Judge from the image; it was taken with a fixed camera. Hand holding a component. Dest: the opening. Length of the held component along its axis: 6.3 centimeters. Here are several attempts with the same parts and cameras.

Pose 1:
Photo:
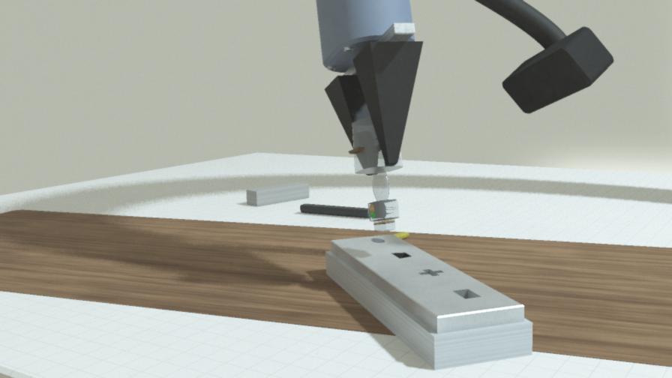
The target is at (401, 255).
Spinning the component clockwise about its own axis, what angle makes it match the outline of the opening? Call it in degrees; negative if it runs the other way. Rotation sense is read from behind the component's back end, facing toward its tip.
12
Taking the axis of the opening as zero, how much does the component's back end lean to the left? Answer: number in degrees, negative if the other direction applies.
6
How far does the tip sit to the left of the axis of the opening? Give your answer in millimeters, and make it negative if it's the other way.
8.8
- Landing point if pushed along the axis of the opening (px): (386, 257)
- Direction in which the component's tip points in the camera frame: [0.11, 0.99, -0.12]

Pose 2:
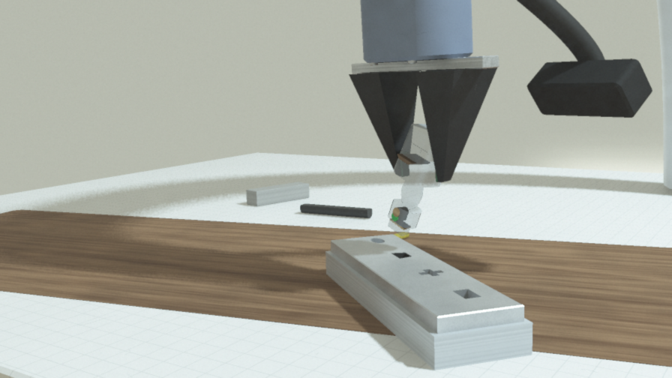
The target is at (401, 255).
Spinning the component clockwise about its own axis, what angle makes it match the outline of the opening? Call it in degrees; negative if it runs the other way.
22
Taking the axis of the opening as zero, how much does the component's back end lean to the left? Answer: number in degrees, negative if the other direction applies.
-18
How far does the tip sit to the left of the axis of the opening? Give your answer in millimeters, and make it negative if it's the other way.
1.6
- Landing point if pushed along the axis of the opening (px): (399, 249)
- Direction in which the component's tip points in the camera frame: [-0.27, 0.89, 0.36]

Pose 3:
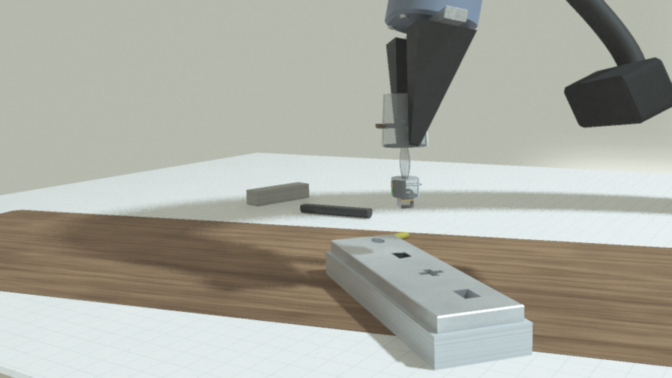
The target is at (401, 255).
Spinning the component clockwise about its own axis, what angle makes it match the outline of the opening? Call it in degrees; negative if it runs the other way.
-11
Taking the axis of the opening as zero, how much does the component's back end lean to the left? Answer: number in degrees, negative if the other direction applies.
0
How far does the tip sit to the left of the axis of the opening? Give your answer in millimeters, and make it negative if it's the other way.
-2.3
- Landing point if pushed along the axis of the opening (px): (406, 255)
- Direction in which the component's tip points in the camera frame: [0.03, 0.99, 0.16]

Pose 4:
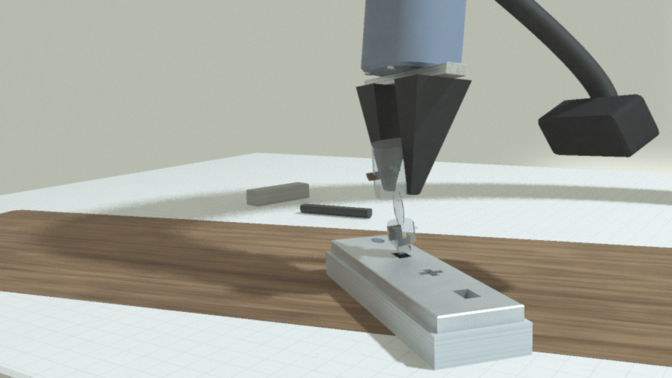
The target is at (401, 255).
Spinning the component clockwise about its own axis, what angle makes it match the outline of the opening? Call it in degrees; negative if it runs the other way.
-11
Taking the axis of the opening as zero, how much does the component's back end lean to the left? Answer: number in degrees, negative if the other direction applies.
5
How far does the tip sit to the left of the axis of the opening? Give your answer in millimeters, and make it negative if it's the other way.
-0.8
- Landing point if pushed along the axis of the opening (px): (403, 254)
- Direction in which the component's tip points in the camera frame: [0.13, 0.95, 0.28]

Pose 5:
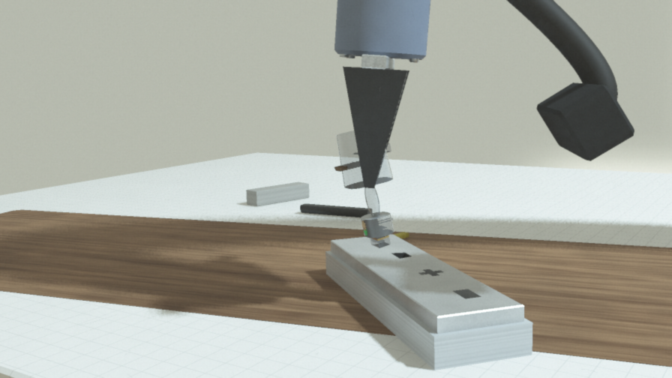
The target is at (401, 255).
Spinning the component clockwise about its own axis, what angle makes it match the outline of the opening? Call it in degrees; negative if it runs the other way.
0
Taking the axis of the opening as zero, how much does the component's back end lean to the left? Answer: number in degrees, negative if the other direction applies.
10
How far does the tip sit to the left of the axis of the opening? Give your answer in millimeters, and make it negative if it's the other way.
11.2
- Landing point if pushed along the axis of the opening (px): (381, 264)
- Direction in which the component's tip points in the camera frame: [0.21, 0.97, 0.14]

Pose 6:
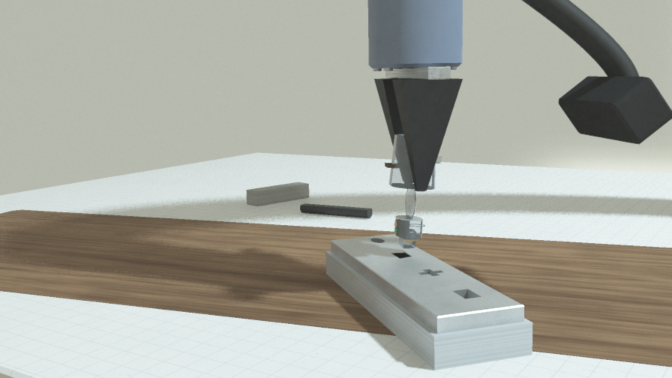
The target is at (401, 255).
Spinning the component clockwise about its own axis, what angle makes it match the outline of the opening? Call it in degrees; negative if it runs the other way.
-11
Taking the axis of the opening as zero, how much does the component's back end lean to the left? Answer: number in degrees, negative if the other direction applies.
-5
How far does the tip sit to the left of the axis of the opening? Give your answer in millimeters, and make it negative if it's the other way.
-3.1
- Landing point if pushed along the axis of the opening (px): (407, 254)
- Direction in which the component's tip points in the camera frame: [-0.06, 0.99, 0.13]

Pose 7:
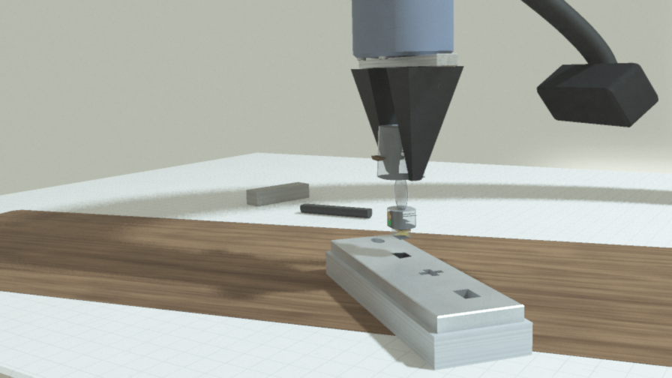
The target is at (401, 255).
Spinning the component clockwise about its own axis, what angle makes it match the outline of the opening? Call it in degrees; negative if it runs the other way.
0
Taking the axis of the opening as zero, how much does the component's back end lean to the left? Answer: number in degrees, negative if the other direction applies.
0
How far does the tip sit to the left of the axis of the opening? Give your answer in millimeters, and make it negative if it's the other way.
0.0
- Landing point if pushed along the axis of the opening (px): (401, 255)
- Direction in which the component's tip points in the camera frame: [0.03, 0.99, 0.16]

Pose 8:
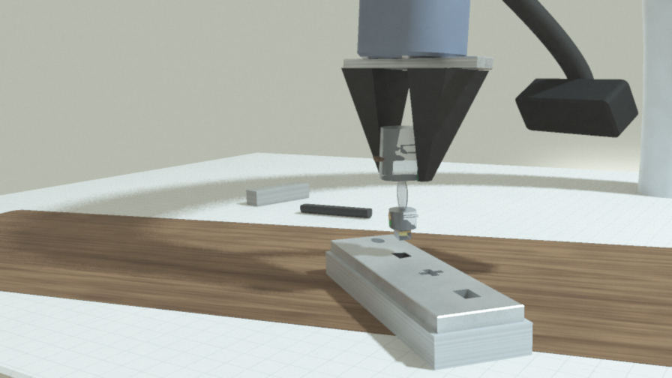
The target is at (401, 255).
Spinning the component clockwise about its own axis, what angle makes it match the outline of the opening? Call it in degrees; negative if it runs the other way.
-9
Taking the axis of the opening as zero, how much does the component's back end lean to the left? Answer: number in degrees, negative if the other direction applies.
0
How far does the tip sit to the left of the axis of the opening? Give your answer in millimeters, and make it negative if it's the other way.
-0.7
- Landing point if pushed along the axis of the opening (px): (403, 254)
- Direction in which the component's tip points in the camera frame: [0.03, 0.99, 0.16]
